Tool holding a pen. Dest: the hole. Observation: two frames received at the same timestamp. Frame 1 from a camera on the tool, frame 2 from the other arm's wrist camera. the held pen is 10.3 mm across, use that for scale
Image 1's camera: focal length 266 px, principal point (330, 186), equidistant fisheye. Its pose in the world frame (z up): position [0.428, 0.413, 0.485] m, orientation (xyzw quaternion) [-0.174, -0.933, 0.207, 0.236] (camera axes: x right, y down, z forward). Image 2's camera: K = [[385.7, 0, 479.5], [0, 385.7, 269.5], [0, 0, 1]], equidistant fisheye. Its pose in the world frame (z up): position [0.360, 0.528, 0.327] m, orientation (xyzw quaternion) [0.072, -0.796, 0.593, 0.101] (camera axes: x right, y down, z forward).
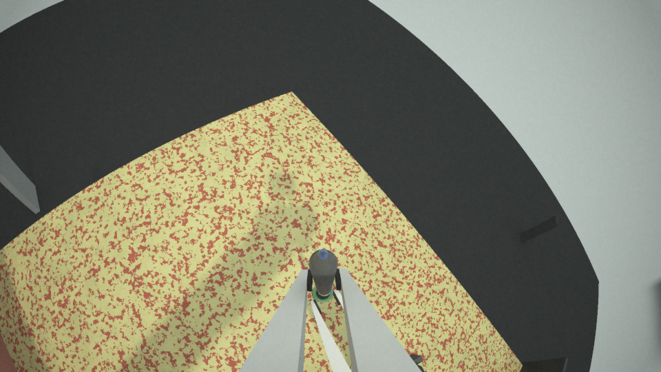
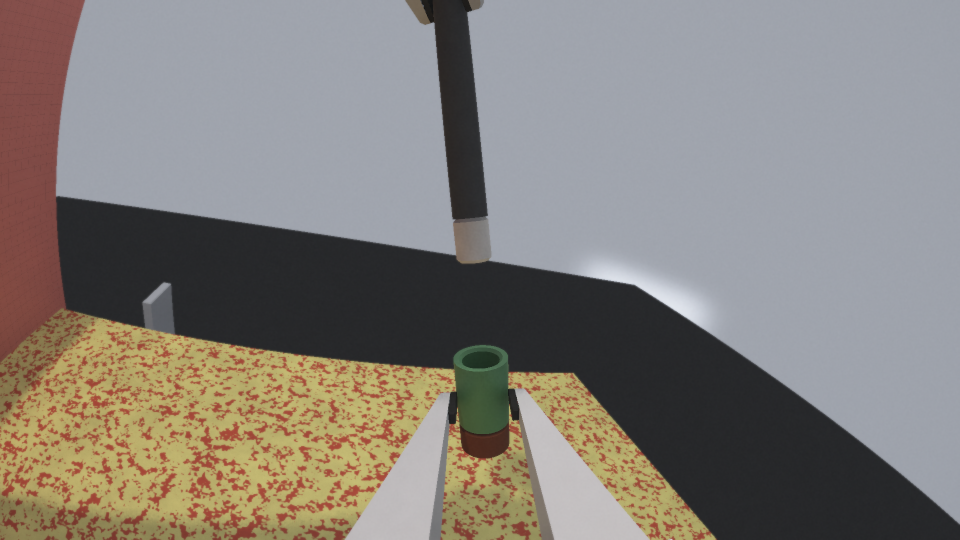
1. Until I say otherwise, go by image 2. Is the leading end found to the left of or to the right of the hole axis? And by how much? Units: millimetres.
left, 0.3 mm
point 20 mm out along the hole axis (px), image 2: (477, 297)
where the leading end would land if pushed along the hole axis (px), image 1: (321, 290)
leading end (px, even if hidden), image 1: (324, 289)
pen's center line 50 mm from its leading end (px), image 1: (323, 281)
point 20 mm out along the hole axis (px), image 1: (325, 292)
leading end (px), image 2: (474, 261)
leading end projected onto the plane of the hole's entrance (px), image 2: (479, 353)

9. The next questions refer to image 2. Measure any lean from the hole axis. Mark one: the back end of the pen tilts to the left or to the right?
left
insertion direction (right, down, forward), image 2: [0.05, 0.96, 0.27]

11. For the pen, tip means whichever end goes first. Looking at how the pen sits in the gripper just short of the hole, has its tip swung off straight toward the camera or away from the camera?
Its tip has swung 6° toward the camera.

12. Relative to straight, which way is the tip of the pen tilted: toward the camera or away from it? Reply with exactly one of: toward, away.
toward
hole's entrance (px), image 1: (323, 292)

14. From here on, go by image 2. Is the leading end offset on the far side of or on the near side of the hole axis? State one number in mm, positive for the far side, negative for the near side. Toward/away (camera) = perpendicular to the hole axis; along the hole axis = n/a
+2.9

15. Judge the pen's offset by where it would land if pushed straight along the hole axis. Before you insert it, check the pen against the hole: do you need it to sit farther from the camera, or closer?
Closer
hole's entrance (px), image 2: (480, 357)
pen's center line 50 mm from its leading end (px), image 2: (457, 92)
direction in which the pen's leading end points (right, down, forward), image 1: [-0.02, 0.46, 0.89]

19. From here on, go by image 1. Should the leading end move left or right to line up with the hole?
right

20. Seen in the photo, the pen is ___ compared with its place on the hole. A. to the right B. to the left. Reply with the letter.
B
